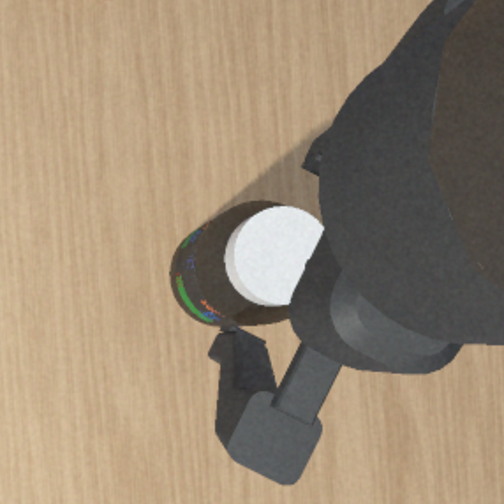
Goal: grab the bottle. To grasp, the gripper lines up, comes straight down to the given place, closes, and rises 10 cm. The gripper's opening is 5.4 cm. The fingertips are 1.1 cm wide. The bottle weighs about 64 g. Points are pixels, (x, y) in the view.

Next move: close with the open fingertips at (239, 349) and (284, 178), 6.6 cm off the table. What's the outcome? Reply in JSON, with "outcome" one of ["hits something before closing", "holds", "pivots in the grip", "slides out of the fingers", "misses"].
{"outcome": "holds"}
